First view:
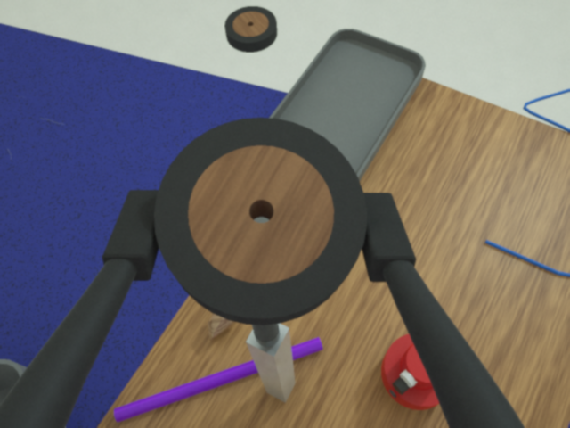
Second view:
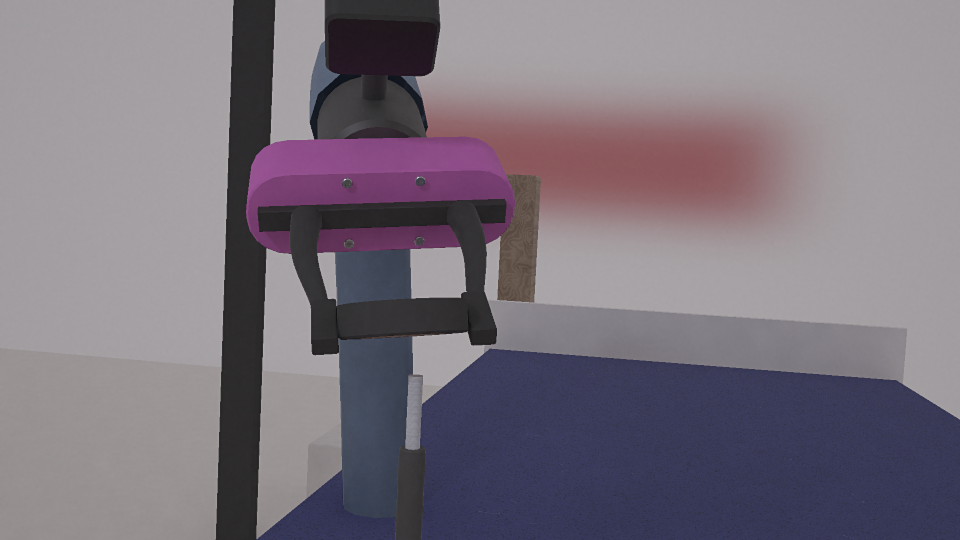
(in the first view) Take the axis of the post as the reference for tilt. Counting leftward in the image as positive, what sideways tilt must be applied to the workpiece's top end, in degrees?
3°
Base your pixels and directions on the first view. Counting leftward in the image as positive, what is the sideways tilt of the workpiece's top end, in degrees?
-3°
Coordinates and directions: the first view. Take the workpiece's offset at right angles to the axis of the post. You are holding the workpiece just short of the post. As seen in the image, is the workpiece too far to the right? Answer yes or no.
Yes
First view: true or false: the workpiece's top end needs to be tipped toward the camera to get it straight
false
